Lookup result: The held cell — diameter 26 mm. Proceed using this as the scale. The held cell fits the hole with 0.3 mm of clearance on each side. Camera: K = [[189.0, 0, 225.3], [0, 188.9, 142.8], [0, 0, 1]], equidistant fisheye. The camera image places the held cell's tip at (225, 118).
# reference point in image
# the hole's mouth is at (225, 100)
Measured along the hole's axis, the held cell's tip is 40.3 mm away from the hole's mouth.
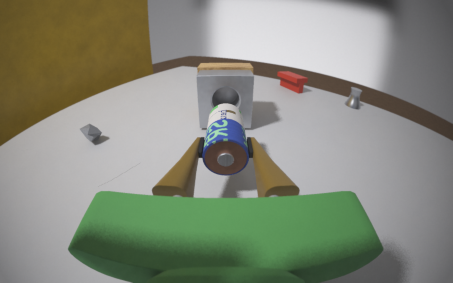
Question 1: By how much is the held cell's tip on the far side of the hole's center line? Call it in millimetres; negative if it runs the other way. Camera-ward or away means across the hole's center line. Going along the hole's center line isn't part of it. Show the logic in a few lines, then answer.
Tip at (225, 118), hole at (225, 100)
Gap along the axis ≈ 40.3 mm
Pushed straight in, it lands at (225, 100)
Its miss has a component of 0.0 px away from the camera
Scale that way ≈ 0.96 px/mm
Offset = 0.0 / 0.96 = 0.0 mm
So: 0.0
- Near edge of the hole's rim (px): (225, 87)
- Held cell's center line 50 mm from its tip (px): (225, 159)
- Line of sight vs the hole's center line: 21 degrees
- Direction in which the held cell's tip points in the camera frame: [0.00, -0.55, 0.83]
